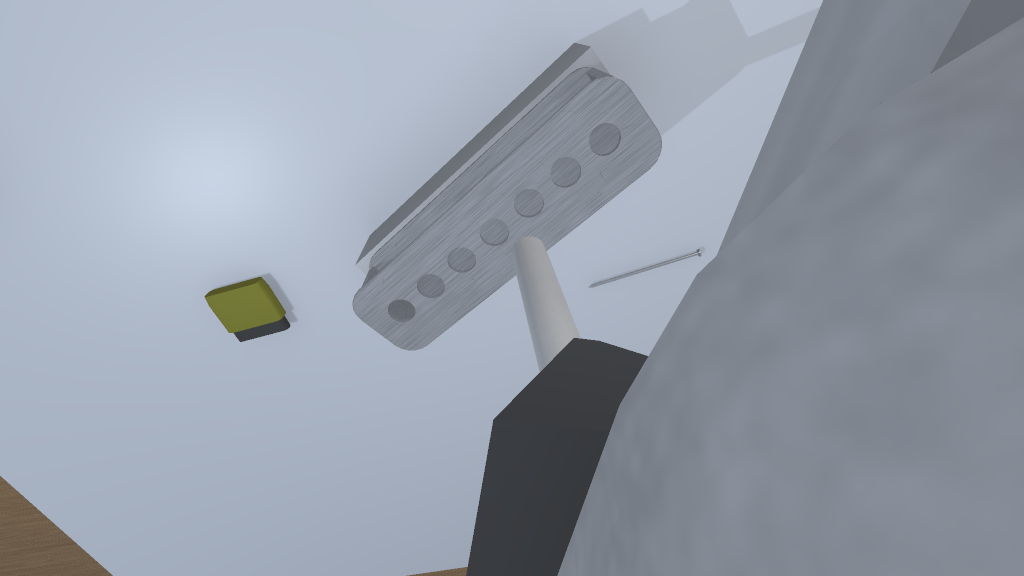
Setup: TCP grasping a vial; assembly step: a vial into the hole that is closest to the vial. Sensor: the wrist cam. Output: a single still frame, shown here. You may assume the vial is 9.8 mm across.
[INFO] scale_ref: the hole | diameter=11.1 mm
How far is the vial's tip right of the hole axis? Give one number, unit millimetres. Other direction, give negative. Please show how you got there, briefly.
Tip at (527, 250), hole at (529, 203)
Gap along the axis ≈ 39.6 mm
Pushed straight in, it lands at (517, 202)
Its miss has a component of 10.9 px left
Scale that way ≈ 2.75 px/mm
Offset = 10.9 / 2.75 = 4.0 mm
Answer: -4.0
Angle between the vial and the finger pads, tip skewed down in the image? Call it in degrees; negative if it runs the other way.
1
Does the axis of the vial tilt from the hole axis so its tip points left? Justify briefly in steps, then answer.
Tip at (527, 250)
30 mm back along its center line: (545, 306)
If it were straight, that would be at (540, 306)
The difference has a component of 5.2 px right
At about 4.31 px/mm, that's 5.2 / 4.31 = 1.2 mm
Its tail end leans asin(1.2 / 30) = 2° that way, so its tip points left
Answer: Yes
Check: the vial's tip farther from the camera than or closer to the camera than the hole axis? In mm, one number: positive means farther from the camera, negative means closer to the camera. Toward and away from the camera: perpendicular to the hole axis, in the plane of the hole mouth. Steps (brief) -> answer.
Tip at (527, 250), hole at (529, 203)
Gap along the axis ≈ 39.6 mm
Pushed straight in, it lands at (517, 202)
Its miss has a component of 3.6 px closer to the camera
Scale that way ≈ 2.6 px/mm
Offset = 3.6 / 2.6 = 1.4 mm
Answer: -1.4
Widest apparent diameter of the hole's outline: 30 px
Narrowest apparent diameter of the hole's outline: 28 px
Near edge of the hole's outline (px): (525, 189)
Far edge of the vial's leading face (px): (531, 263)
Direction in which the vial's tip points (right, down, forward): [-0.11, -0.50, 0.86]
